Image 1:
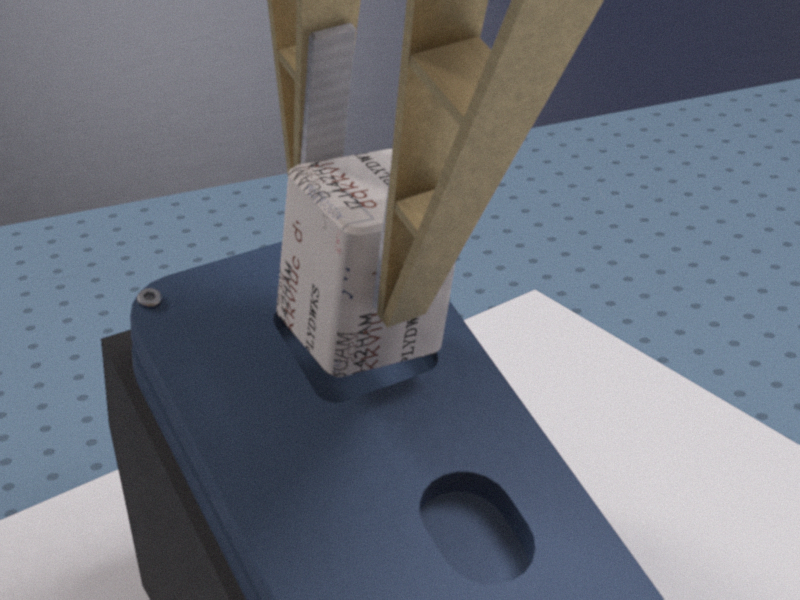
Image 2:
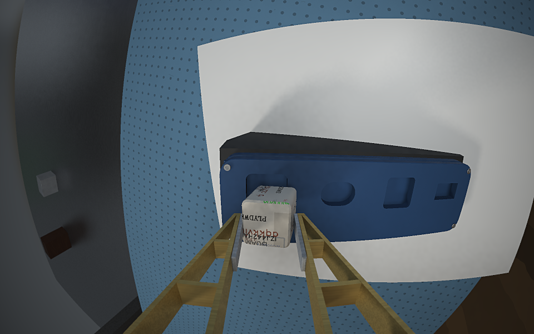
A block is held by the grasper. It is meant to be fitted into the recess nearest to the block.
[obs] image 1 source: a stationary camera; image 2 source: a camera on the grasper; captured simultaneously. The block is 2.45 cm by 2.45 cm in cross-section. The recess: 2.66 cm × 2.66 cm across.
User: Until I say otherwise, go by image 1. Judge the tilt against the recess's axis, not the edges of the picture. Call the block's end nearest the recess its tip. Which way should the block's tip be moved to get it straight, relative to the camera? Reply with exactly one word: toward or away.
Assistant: away

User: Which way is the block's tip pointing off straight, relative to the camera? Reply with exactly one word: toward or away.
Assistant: toward

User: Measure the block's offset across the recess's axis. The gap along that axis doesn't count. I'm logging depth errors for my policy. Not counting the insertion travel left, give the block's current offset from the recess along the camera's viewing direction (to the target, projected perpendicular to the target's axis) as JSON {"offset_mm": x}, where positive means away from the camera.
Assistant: {"offset_mm": -7.1}

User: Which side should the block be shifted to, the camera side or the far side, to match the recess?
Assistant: The far side, 7.1 mm.
